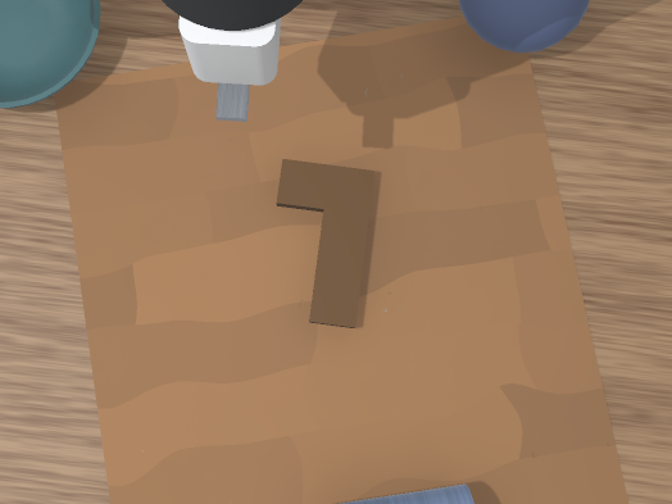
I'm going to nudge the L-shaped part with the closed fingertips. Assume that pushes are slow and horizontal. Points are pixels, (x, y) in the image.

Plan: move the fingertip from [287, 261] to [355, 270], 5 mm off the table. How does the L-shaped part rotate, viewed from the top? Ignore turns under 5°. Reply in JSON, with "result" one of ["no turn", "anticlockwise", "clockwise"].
{"result": "anticlockwise"}
